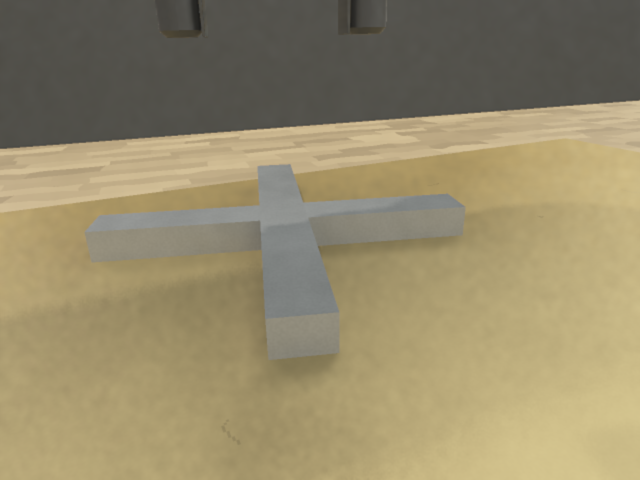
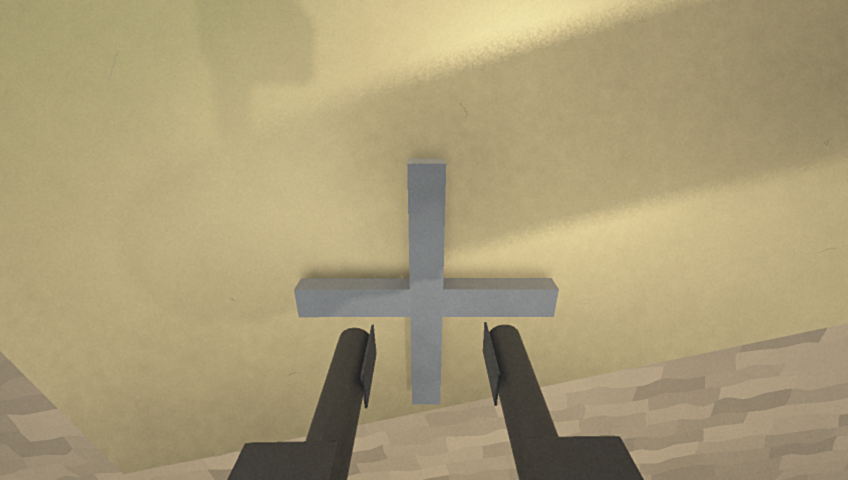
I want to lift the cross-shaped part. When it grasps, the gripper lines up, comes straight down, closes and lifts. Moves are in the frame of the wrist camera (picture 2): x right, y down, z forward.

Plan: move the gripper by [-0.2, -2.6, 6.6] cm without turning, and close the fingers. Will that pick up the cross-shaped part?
Yes
